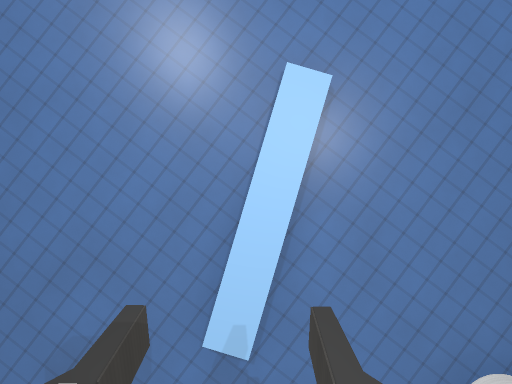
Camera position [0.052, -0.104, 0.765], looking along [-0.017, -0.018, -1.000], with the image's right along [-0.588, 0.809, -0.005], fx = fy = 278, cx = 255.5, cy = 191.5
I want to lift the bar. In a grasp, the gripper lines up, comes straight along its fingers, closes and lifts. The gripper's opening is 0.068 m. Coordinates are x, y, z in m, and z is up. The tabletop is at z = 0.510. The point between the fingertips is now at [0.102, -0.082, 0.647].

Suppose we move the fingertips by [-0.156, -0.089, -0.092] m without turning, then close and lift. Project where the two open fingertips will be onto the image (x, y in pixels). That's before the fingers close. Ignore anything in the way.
[222, 36] and [311, 36]

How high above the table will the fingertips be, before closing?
0.044 m

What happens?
The fingers miss it, and close on air.
